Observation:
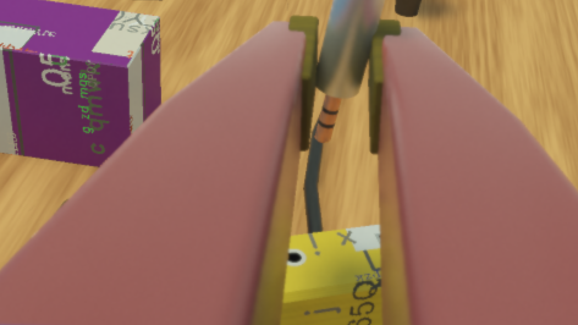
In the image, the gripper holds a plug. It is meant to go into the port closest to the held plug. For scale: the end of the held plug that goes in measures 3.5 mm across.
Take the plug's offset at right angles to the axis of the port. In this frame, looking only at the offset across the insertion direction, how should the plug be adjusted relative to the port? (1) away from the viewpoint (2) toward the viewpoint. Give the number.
1

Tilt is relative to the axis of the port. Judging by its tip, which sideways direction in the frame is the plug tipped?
Left

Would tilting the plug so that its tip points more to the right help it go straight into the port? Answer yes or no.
yes

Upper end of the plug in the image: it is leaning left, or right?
right

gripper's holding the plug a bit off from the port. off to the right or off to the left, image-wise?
to the right

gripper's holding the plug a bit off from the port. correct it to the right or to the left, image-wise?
to the left
